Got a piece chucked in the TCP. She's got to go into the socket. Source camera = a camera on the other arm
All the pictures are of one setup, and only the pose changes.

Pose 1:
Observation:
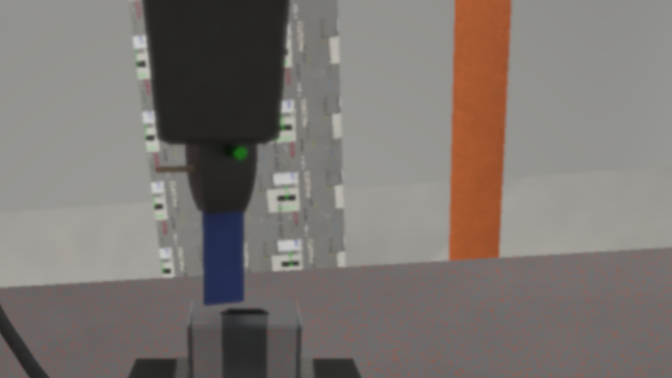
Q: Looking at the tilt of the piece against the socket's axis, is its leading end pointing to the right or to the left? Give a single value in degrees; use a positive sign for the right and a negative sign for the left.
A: 0
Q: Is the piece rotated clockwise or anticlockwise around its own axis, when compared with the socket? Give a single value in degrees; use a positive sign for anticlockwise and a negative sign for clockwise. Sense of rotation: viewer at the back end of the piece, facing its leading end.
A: 22
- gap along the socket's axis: 1.3 mm

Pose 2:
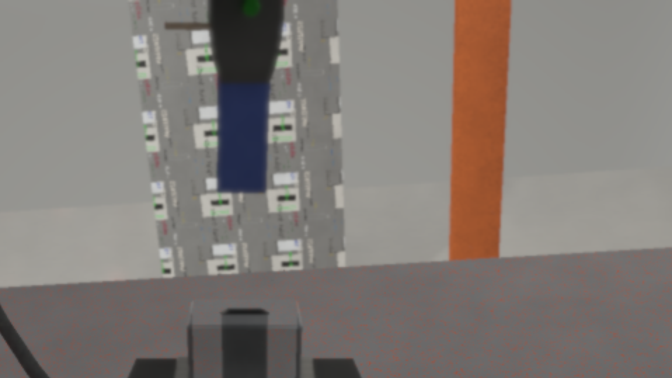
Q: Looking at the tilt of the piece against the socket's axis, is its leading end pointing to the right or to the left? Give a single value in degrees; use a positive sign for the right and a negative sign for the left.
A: -1
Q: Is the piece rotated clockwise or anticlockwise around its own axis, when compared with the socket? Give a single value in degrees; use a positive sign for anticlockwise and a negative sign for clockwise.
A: 5
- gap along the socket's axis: 18.3 mm

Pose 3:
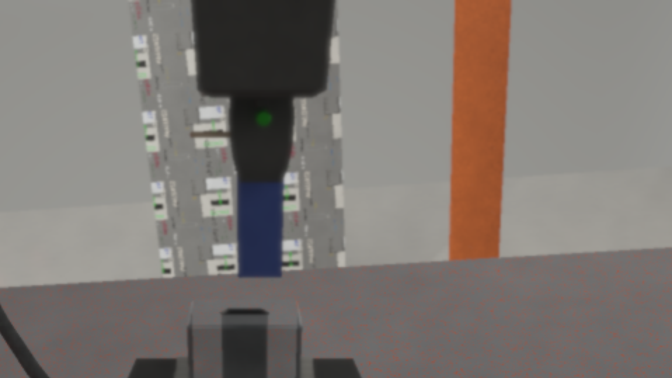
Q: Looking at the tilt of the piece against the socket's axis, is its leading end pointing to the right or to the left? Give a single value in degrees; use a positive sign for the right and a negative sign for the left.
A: 0
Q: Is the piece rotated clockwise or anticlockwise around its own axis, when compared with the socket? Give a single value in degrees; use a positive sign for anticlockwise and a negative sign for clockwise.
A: 2
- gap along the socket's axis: 5.8 mm

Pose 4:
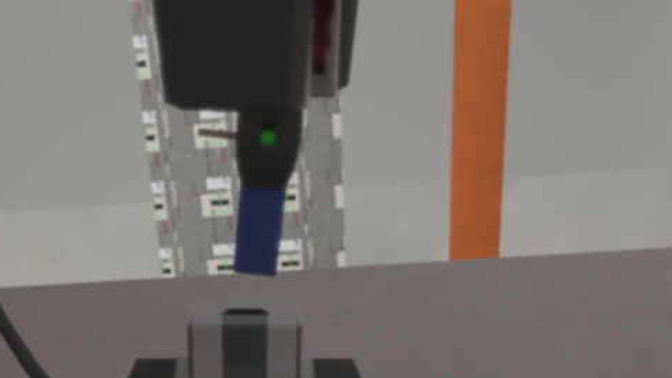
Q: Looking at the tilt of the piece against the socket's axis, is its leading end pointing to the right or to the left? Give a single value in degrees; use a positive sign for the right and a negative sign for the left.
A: -5
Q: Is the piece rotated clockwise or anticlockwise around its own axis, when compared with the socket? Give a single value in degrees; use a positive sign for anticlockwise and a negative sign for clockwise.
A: -3
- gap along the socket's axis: 5.6 mm

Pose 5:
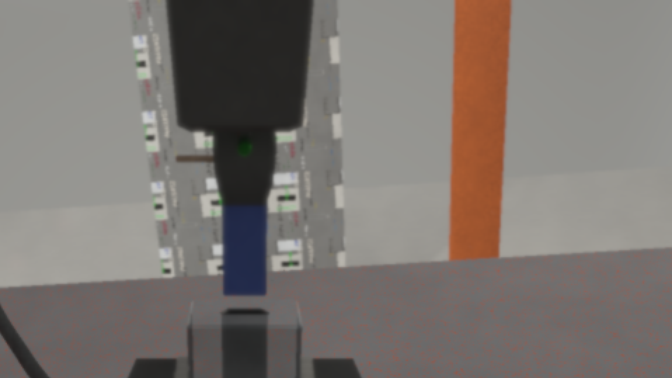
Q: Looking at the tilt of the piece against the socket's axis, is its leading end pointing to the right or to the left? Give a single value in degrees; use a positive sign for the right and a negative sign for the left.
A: 0
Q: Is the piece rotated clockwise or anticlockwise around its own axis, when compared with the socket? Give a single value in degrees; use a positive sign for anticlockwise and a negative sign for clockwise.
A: 0
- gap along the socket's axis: 2.6 mm

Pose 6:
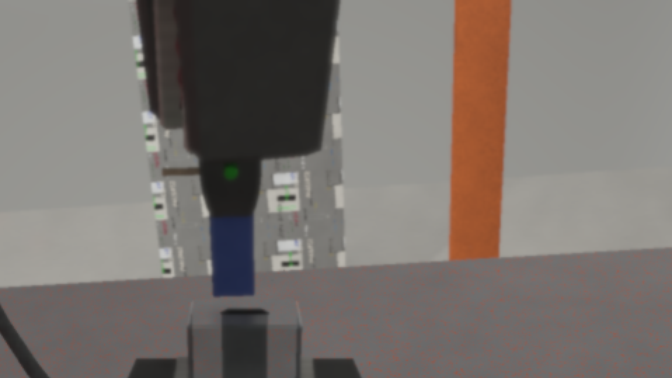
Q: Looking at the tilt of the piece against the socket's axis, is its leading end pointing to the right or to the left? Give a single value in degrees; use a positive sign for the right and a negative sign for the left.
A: 1
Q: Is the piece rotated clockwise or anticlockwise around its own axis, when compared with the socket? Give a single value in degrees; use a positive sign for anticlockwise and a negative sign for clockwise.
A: 2
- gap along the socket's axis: 1.4 mm

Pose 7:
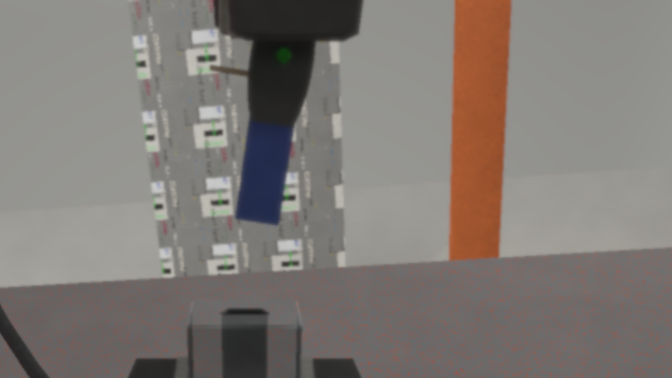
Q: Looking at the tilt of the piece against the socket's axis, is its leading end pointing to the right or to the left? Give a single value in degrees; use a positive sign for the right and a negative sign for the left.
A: -8
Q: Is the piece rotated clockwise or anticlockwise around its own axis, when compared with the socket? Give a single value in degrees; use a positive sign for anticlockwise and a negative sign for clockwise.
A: 0
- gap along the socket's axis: 12.3 mm
